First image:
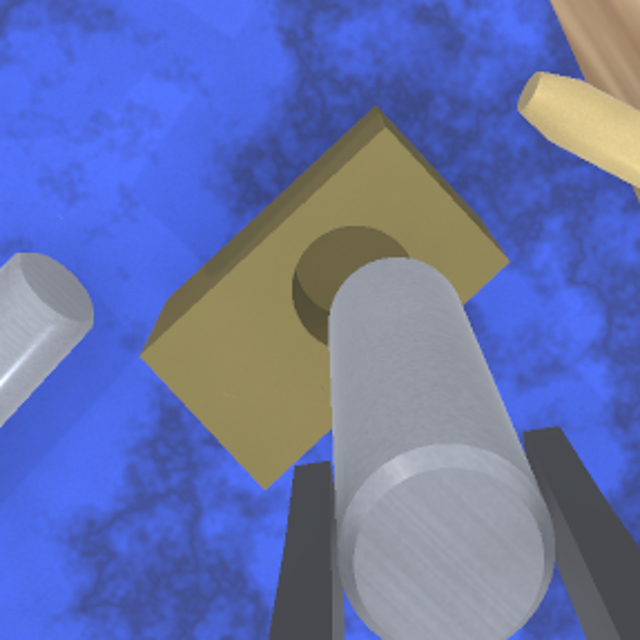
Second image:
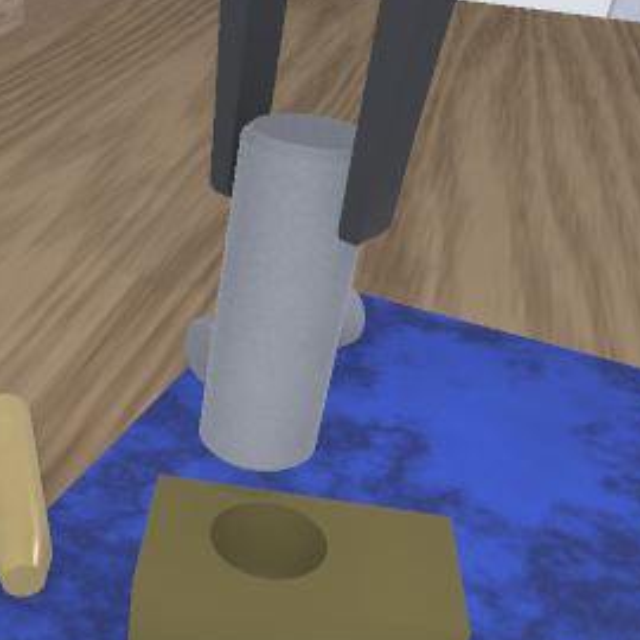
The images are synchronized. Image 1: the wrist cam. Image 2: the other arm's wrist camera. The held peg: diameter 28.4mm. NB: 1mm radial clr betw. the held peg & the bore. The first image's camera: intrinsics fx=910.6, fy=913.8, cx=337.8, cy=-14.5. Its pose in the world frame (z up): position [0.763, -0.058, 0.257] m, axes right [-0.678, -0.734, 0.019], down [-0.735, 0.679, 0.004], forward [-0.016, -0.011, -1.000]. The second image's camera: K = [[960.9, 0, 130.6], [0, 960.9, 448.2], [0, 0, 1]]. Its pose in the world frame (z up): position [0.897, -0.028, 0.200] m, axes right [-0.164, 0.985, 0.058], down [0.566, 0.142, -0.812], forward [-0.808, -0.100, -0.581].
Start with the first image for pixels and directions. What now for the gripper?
Move the held peg 0.008 m left and 0.001 m to the far side. Then slide it straight in.
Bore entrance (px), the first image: (355, 288)
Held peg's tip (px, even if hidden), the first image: (395, 320)
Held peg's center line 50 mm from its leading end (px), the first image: (424, 449)
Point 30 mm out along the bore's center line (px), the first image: (360, 337)
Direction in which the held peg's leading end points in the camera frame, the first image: [-0.03, -0.04, 1.00]
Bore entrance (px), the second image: (268, 538)
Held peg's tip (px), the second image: (255, 443)
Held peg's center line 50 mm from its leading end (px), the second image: (290, 251)
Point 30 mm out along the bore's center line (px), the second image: (286, 444)
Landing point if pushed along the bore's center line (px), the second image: (242, 526)
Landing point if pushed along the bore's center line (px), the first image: (386, 279)

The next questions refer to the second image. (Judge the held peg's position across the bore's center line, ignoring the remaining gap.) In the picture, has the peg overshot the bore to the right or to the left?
It has overshot to the left.

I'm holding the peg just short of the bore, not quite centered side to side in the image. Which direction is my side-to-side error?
Leftward.
